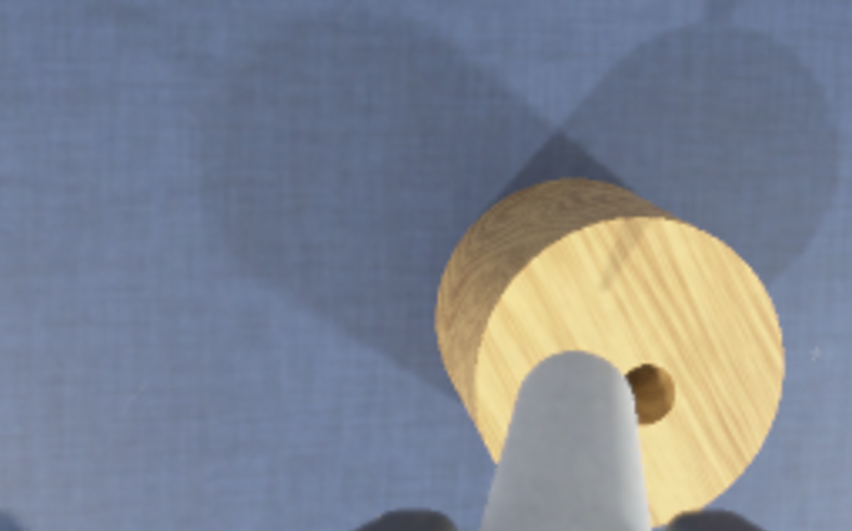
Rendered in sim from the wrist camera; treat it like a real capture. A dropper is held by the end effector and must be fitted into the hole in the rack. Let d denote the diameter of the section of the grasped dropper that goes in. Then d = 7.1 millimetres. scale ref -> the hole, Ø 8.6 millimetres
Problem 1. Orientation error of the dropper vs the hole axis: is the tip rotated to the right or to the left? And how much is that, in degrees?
Right, 14 degrees
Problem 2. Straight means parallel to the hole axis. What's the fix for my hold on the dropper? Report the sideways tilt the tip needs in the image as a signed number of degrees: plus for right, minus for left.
-14°
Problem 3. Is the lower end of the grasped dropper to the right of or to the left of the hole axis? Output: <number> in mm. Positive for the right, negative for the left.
-12
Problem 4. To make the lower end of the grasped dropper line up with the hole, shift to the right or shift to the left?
Right
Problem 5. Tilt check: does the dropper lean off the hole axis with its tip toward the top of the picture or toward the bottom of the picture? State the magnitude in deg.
Down, 5 degrees
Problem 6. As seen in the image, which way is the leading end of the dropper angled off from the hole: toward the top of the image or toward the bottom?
bottom
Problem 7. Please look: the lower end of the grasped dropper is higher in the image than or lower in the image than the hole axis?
Higher
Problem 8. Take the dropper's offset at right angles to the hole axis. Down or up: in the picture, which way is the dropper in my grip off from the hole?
up
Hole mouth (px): [645, 395]
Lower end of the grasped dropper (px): [578, 353]
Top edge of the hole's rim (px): [645, 364]
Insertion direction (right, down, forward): [-0.25, -0.09, 0.96]
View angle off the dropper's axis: 10 degrees
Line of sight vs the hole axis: 23 degrees
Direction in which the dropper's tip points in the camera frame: [0.00, 0.00, 1.00]
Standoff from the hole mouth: 10 mm
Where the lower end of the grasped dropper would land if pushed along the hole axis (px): [561, 335]
